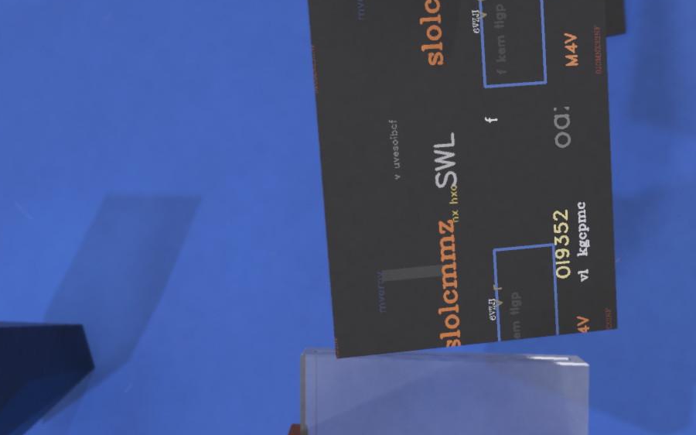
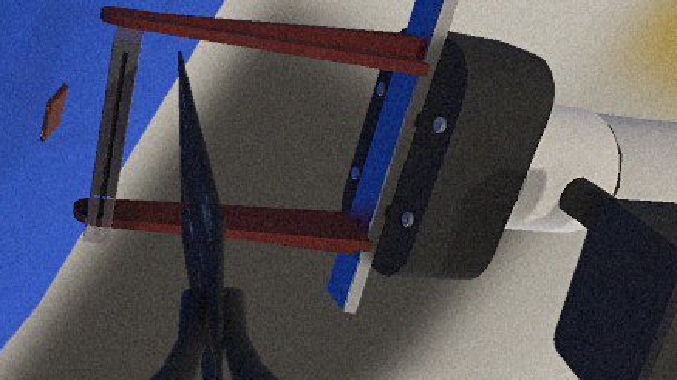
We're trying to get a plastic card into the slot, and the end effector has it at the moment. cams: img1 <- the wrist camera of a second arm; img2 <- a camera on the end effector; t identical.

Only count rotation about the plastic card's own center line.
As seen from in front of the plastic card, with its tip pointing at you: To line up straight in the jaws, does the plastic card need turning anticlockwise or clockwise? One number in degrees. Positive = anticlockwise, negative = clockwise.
-1
